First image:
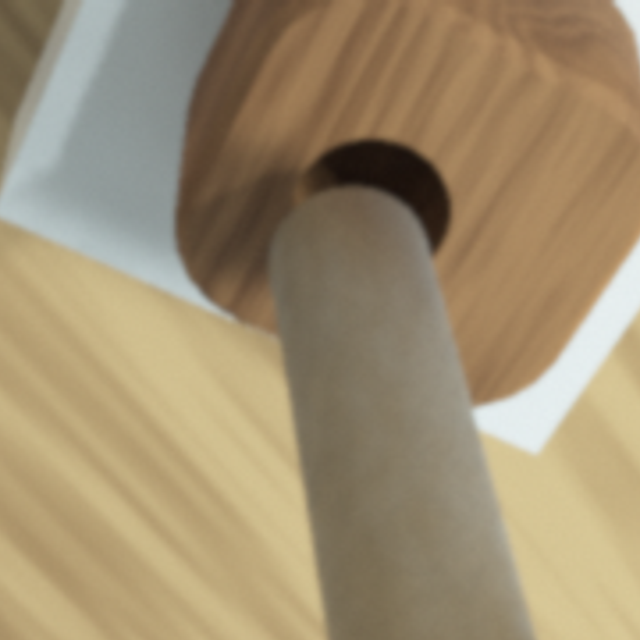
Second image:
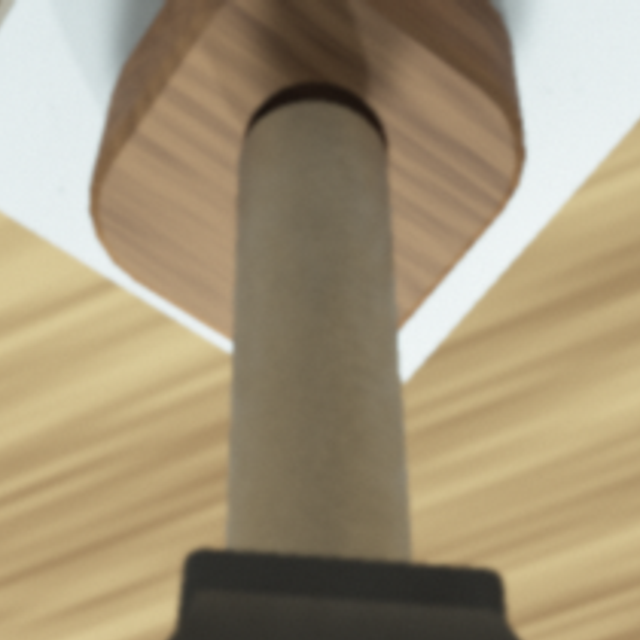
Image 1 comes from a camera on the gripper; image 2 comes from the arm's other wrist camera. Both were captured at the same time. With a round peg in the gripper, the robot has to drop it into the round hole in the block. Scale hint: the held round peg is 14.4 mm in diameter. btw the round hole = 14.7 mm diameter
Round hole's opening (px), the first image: (371, 212)
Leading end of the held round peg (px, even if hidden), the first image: (347, 257)
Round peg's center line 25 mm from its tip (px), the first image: (380, 408)
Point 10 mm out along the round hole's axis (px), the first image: (372, 271)
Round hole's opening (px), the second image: (315, 152)
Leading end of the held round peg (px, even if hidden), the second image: (313, 164)
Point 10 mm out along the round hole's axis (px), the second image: (313, 200)
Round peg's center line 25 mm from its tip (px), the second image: (315, 327)
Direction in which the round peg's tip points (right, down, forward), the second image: [-0.03, -0.77, 0.64]
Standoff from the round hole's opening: 7.0 mm
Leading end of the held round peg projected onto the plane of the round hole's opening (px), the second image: (314, 131)
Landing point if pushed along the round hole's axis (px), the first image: (348, 216)
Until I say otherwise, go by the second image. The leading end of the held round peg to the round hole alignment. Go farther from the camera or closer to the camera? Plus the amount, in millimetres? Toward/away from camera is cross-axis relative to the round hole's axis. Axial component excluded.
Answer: 2.2 mm farther
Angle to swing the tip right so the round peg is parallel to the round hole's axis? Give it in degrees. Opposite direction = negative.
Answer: +2
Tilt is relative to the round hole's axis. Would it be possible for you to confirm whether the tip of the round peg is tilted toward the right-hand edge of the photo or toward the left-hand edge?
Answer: It is tilted toward the left-hand edge.
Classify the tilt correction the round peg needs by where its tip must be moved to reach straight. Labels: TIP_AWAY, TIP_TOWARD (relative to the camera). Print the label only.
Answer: TIP_AWAY
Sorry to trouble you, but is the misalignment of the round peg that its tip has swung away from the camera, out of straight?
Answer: No
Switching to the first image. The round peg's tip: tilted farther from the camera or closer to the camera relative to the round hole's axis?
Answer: Farther
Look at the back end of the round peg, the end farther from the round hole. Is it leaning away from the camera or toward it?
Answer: Toward it
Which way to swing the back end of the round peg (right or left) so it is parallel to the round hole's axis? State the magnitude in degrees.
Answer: 6° left
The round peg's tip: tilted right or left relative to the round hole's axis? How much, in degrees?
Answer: 6° left
